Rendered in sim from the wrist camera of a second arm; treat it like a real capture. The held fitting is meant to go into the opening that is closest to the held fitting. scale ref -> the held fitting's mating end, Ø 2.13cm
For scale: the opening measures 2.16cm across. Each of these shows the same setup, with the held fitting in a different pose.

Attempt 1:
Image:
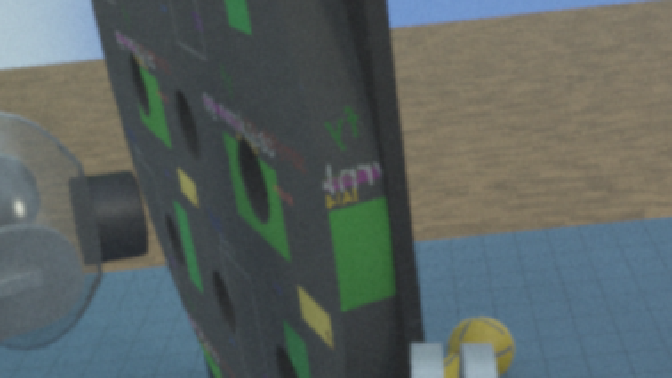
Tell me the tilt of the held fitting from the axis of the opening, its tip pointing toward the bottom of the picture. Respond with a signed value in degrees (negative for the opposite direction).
6
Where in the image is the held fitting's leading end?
(139, 212)
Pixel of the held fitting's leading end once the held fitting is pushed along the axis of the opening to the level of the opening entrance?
(255, 181)
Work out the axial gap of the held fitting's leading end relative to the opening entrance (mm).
30.2 mm

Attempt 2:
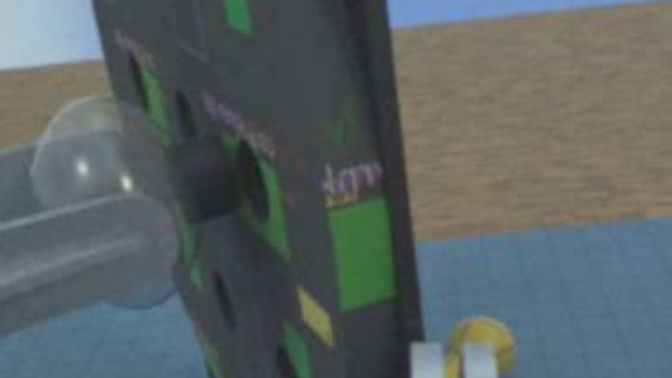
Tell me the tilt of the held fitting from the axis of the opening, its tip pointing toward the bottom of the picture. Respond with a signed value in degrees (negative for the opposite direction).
-2
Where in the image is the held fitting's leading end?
(229, 172)
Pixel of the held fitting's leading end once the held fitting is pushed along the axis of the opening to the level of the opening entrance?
(239, 169)
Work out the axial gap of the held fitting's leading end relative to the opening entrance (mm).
2.9 mm

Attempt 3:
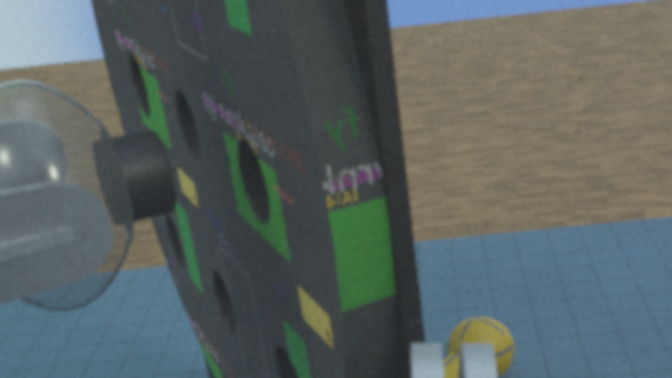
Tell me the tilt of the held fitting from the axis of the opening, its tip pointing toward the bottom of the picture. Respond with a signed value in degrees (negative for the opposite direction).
2
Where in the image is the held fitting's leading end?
(163, 170)
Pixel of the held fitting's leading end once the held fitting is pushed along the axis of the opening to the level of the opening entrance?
(242, 150)
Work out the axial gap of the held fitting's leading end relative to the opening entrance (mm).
20.9 mm

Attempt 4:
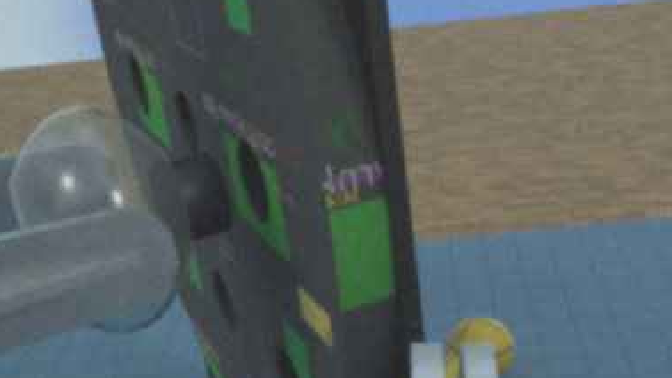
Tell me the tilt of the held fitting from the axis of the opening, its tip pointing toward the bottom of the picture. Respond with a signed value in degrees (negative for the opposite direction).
0
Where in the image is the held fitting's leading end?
(218, 190)
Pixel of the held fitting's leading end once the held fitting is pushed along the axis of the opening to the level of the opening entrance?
(253, 181)
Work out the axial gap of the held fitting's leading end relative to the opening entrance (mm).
9.5 mm

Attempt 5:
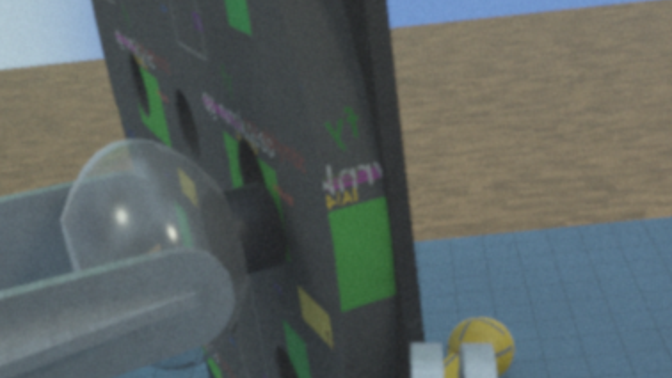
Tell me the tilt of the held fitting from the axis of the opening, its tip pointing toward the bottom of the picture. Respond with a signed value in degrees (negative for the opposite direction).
0
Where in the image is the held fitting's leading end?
(272, 222)
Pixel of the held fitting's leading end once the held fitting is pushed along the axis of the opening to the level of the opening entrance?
(278, 220)
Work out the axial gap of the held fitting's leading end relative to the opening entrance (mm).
1.5 mm

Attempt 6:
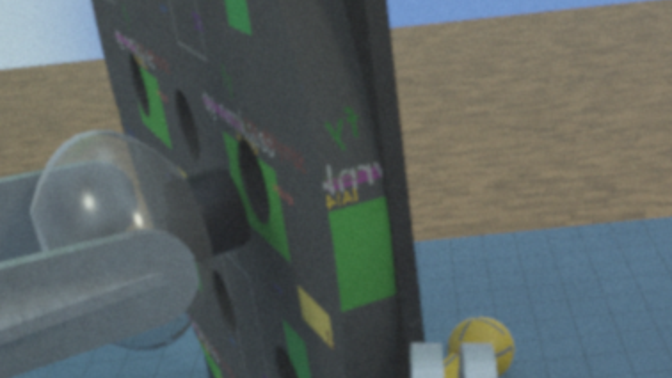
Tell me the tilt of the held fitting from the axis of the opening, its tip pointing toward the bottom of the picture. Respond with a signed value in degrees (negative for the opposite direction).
-3
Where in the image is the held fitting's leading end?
(234, 205)
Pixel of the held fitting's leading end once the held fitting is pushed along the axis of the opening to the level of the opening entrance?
(256, 199)
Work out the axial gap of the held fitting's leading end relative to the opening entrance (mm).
6.0 mm

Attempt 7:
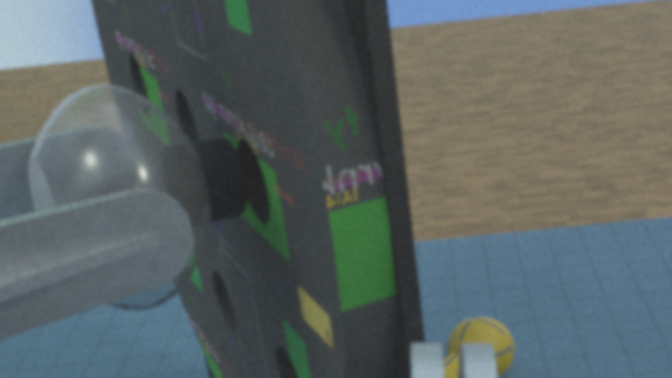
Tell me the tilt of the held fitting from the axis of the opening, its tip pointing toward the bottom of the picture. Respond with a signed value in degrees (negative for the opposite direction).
3
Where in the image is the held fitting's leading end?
(231, 176)
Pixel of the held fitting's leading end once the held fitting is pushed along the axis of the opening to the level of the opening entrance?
(246, 172)
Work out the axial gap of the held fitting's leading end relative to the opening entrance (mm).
3.9 mm

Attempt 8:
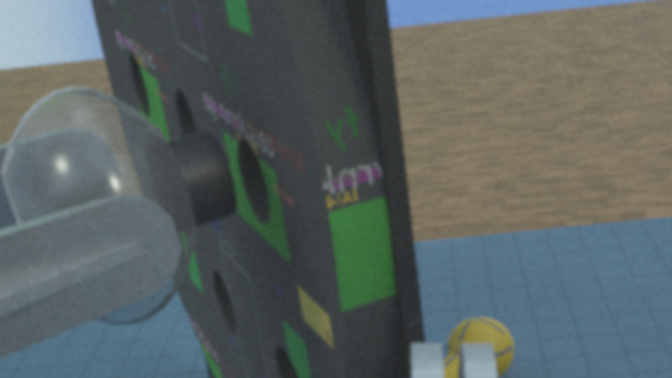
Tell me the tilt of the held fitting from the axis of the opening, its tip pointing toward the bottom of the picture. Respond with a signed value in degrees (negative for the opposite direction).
-2
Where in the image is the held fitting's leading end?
(221, 172)
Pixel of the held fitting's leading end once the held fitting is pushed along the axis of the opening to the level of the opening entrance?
(261, 161)
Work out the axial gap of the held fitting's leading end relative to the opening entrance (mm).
10.5 mm
